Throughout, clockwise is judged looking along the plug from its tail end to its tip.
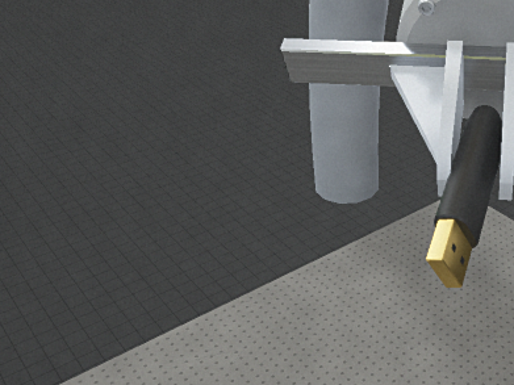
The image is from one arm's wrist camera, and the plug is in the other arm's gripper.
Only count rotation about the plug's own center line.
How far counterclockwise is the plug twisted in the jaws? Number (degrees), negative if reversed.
-22

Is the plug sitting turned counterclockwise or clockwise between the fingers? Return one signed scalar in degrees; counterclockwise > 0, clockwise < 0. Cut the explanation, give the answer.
-22
